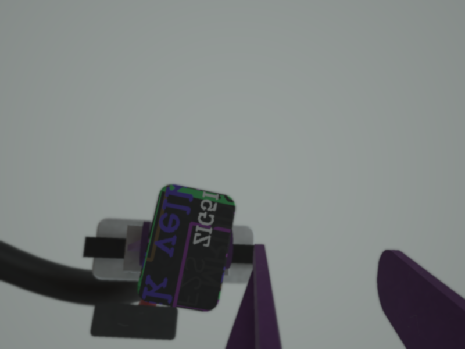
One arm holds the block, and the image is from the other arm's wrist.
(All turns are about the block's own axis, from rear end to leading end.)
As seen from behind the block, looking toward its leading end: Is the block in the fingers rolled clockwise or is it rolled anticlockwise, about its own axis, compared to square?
Anticlockwise

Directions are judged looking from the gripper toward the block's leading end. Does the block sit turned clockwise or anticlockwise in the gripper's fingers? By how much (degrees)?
Anticlockwise, 7.7°

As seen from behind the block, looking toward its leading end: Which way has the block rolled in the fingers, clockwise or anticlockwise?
Anticlockwise
